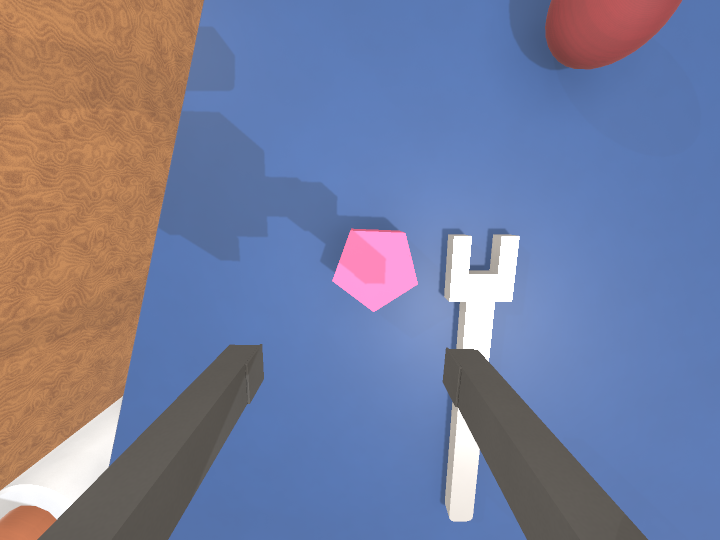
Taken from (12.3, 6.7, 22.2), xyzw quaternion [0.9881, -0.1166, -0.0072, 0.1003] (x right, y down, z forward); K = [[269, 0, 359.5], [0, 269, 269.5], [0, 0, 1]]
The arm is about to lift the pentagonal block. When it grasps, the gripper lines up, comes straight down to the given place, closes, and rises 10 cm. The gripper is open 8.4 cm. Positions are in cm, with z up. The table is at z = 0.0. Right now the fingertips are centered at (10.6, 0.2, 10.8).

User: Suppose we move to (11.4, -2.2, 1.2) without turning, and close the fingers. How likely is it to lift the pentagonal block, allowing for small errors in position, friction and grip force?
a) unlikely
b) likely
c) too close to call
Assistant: a

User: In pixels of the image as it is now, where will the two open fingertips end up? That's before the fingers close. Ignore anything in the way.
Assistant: (321, 323) and (422, 325)

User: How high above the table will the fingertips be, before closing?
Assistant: 1.2 cm

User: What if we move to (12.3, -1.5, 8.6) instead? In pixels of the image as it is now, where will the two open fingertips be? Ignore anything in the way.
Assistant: (316, 360) and (467, 363)

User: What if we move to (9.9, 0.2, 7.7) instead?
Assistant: (270, 334) and (415, 337)
